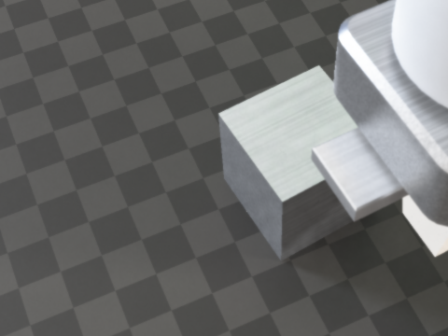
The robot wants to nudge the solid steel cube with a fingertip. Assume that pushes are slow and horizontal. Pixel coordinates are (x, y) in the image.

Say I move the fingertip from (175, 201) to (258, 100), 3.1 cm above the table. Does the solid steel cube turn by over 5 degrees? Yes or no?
Yes
